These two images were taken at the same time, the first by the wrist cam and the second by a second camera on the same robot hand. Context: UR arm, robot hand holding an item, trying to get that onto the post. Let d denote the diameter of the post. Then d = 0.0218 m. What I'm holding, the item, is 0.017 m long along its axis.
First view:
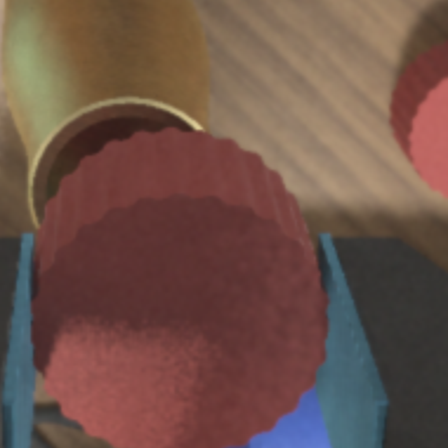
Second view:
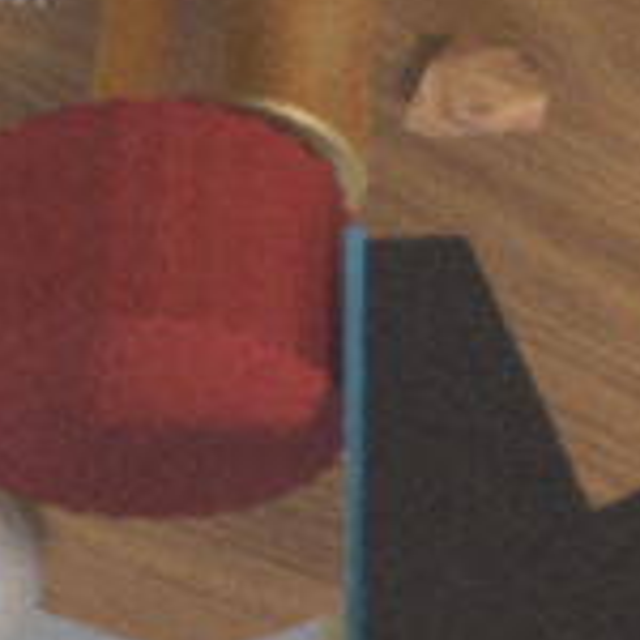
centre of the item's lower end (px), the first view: (171, 254)
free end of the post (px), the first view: (126, 192)
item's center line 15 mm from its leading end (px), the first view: (178, 322)
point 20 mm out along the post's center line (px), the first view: (140, 273)
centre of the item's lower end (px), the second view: (148, 222)
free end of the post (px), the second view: (221, 186)
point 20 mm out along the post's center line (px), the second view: (196, 420)
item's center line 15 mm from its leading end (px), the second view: (134, 404)
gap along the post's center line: 6.5 mm
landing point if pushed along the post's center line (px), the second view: (157, 150)
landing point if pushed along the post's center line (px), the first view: (166, 229)
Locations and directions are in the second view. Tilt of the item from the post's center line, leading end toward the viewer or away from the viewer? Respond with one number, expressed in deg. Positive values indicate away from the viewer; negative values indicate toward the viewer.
1.2
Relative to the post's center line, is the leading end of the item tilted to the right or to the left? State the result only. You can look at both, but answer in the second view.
left
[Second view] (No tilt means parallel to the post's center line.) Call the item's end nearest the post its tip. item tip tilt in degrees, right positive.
-2.7
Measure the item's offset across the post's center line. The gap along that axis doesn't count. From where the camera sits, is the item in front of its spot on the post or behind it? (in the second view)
in front
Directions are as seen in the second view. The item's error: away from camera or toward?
Toward the camera.
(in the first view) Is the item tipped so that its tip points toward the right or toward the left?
Its tip points toward the right.
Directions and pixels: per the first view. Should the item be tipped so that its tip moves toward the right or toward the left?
Its tip should move toward the left.
